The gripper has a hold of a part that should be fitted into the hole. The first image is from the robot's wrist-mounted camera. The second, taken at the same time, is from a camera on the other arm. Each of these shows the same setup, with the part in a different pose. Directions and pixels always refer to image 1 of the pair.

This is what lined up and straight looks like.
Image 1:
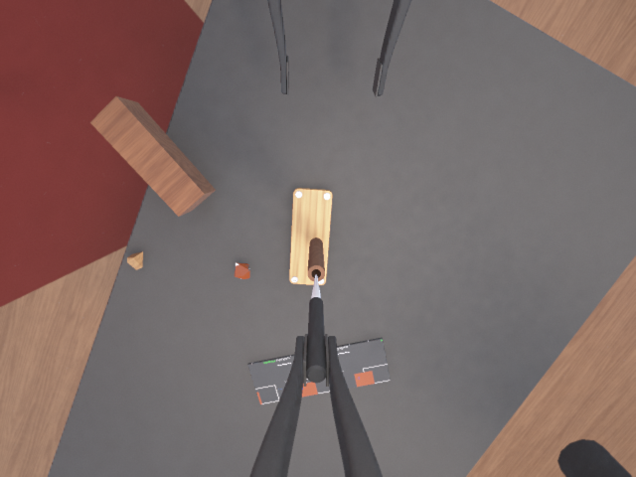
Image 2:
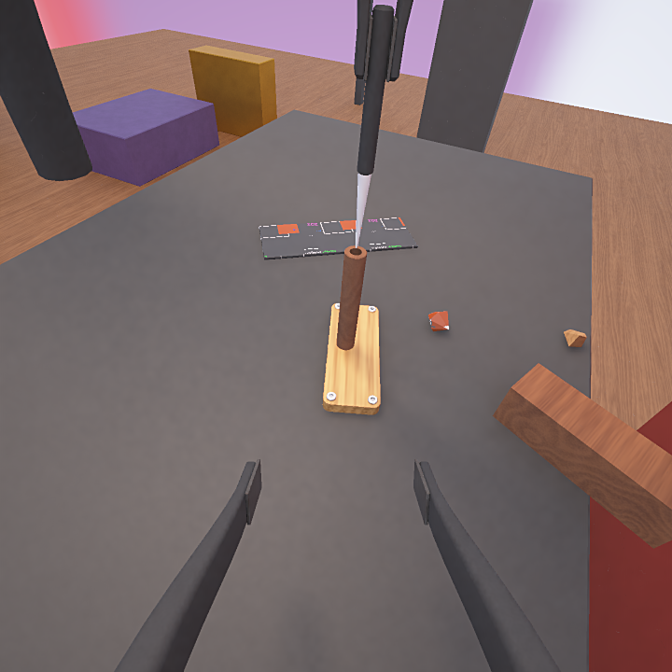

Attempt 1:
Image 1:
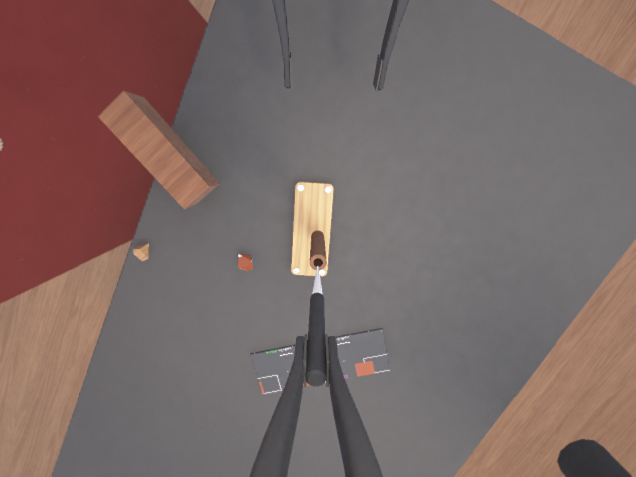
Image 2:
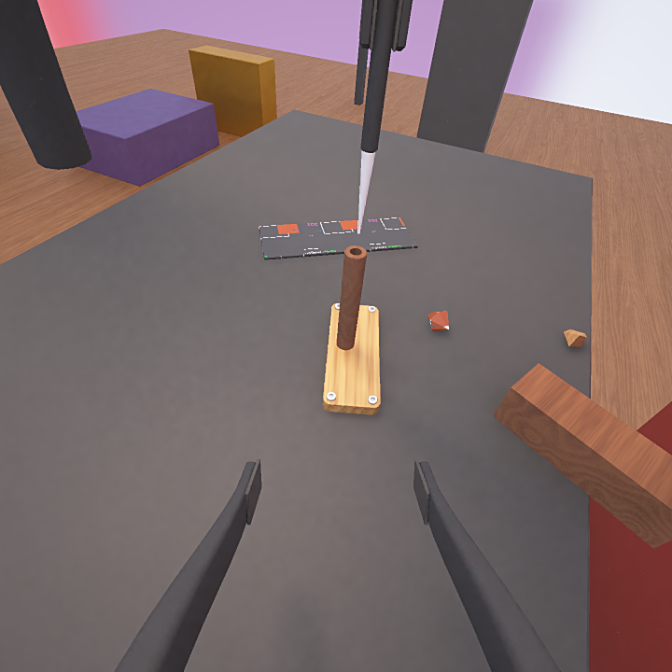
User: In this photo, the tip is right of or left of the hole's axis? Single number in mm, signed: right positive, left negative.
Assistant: -0.2
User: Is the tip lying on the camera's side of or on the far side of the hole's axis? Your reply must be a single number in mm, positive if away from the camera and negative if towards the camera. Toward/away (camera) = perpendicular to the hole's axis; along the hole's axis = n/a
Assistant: -1.6
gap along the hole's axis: 13.9 mm

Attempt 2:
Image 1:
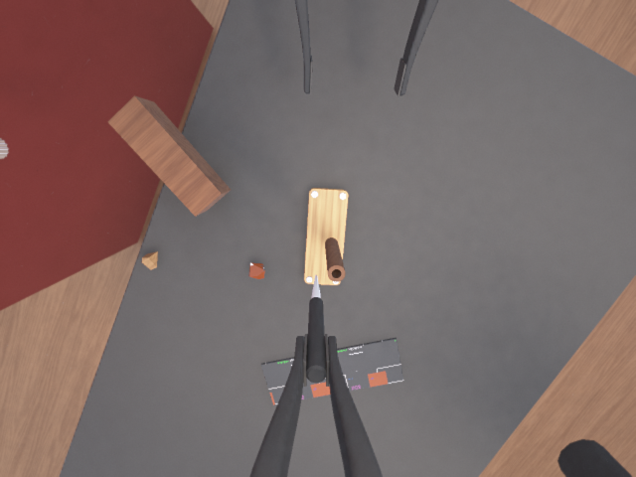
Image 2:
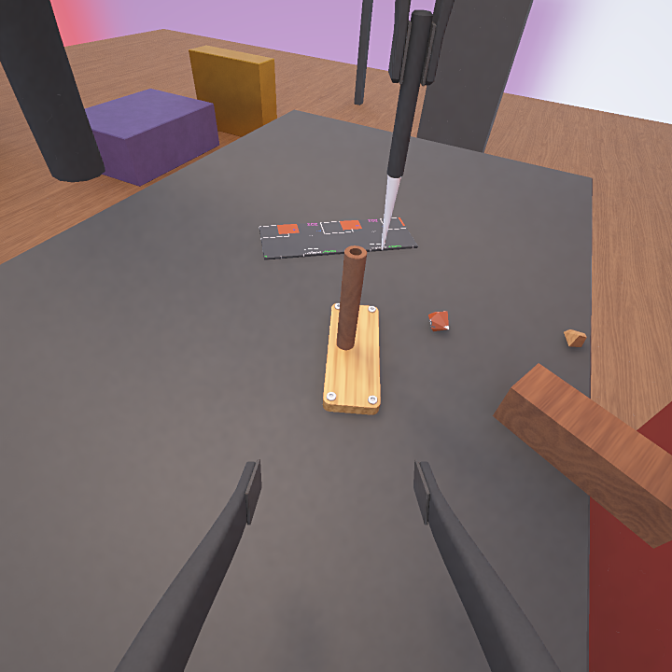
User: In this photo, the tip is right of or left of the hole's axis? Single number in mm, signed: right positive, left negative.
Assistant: -15.9
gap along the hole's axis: 2.6 mm

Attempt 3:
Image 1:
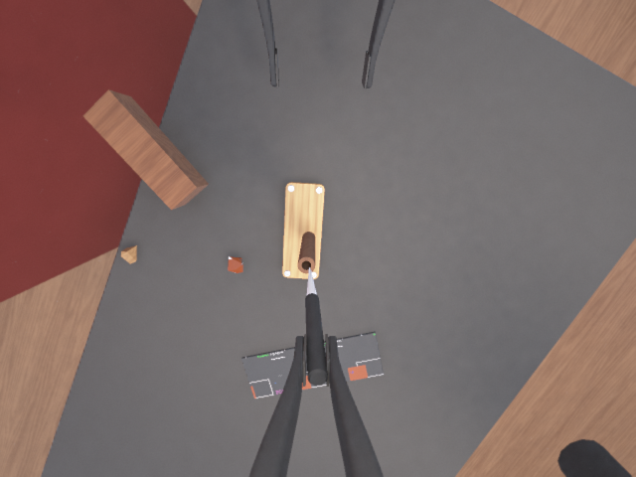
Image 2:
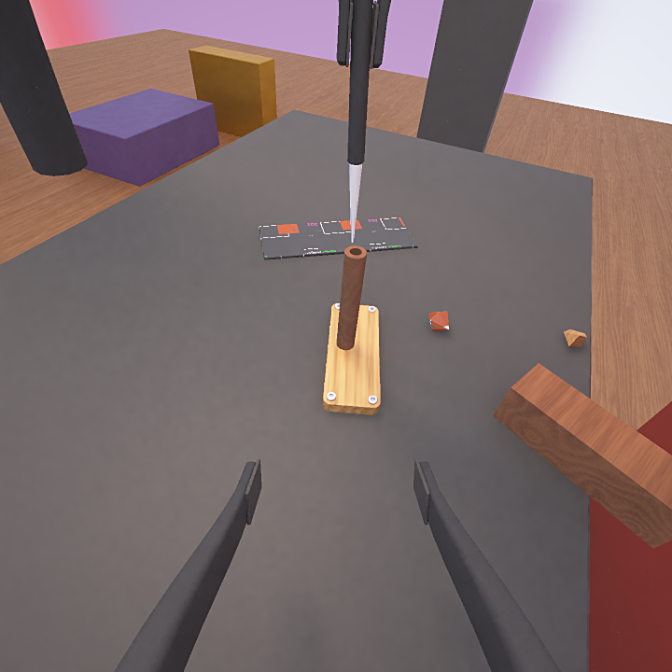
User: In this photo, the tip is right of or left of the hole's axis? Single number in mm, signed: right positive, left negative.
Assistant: +2.8
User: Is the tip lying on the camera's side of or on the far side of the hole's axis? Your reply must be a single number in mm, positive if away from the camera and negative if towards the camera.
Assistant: -0.4
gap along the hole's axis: 7.0 mm

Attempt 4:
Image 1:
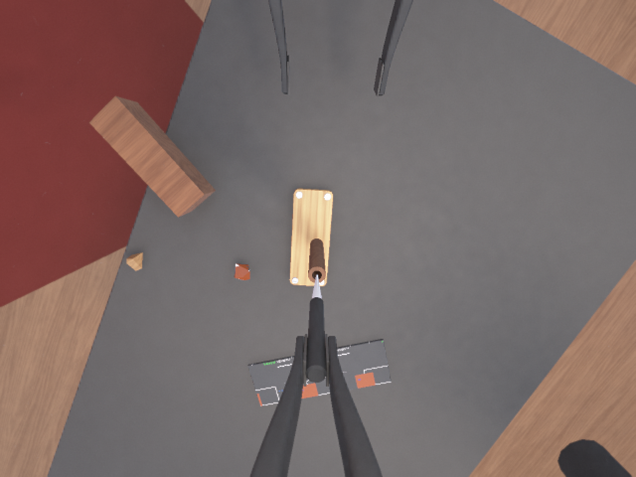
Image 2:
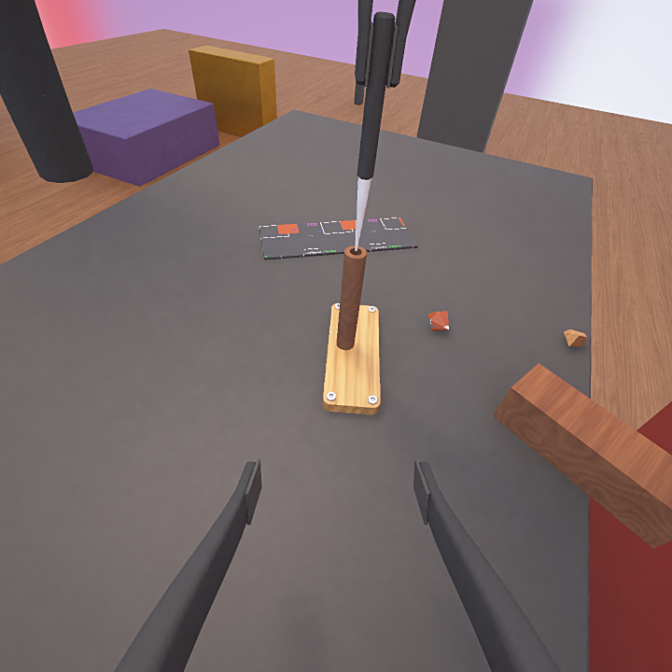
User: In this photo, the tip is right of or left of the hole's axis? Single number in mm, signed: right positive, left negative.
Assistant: 0.0
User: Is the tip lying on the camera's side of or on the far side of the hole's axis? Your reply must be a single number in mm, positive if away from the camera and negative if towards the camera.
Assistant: 0.0
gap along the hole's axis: 1.0 mm
